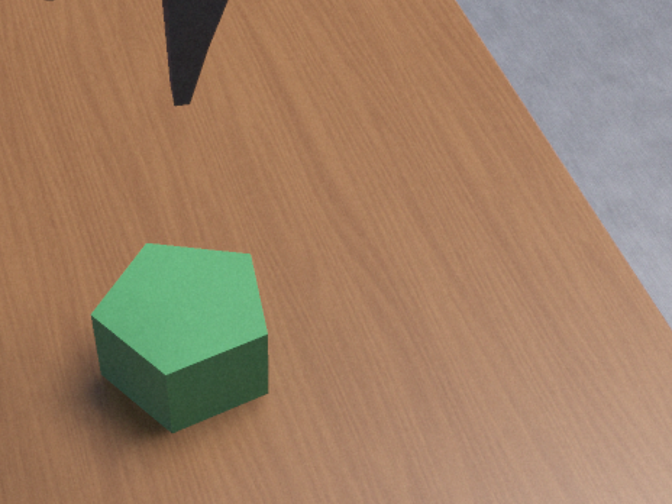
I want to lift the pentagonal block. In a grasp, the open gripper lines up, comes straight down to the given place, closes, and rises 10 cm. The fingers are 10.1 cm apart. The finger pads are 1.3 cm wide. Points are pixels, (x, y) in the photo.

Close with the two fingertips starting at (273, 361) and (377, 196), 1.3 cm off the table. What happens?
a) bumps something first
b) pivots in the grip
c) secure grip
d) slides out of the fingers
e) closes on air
a
